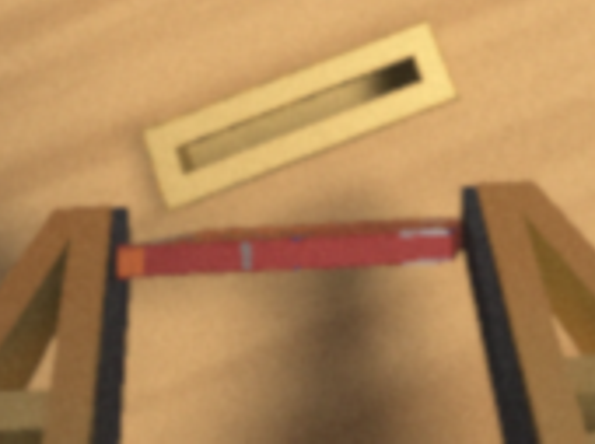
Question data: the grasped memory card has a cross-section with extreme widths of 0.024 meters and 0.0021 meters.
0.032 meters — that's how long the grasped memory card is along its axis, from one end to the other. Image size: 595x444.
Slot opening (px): (299, 114)
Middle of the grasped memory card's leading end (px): (336, 234)
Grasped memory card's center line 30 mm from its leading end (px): (285, 253)
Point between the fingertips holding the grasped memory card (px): (295, 220)
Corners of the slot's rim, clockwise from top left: (174, 147), (413, 53), (424, 81), (183, 175)
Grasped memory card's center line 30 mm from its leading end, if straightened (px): (335, 260)
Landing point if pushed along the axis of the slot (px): (336, 232)

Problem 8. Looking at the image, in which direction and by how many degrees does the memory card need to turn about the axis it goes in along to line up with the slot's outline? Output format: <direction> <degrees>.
counterclockwise 17

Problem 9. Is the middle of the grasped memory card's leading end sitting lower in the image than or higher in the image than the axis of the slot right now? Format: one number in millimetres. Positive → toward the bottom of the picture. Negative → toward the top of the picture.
+10.4
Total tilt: 7 degrees
